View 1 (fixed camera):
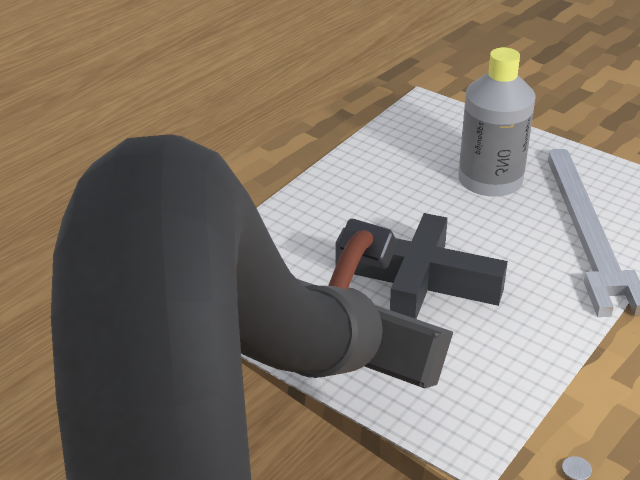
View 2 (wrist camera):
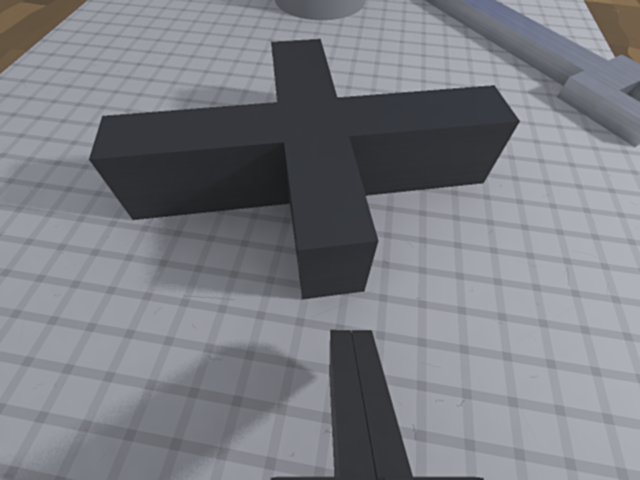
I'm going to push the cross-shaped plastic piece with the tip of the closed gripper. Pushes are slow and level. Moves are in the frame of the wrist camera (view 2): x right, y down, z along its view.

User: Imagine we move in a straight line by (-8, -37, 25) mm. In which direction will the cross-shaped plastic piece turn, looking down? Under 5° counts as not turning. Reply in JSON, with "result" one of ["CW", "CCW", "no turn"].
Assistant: {"result": "no turn"}

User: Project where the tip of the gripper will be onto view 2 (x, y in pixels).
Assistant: (321, 225)

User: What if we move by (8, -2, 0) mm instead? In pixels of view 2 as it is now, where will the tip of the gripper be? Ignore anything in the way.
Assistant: (377, 341)

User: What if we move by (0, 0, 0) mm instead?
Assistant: (348, 349)

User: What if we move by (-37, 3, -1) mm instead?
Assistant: (221, 359)

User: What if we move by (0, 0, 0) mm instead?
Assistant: (349, 350)

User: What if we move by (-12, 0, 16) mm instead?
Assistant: (310, 334)
